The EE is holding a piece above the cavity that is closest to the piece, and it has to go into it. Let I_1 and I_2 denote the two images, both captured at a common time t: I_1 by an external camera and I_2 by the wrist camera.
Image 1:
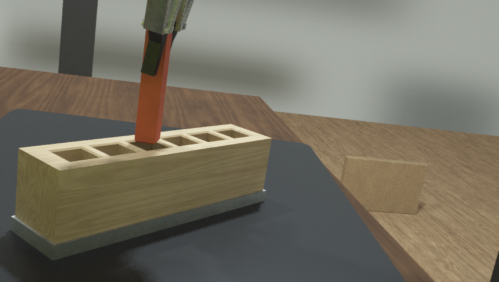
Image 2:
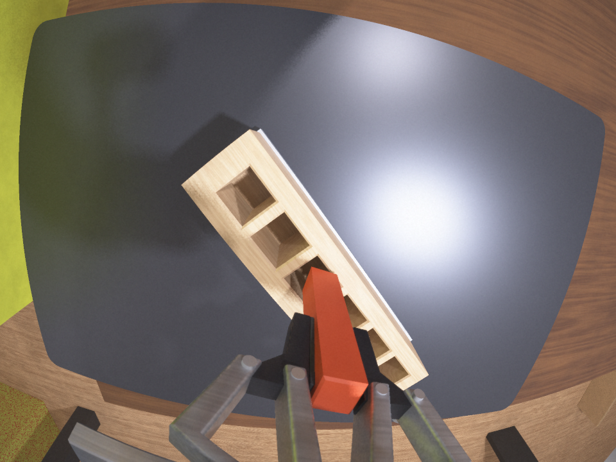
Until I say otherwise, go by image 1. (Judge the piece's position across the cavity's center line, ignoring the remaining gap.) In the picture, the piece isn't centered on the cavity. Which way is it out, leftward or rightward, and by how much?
Leftward, 2 mm

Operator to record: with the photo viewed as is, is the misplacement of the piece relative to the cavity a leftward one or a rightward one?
Leftward

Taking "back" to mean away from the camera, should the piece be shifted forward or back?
forward
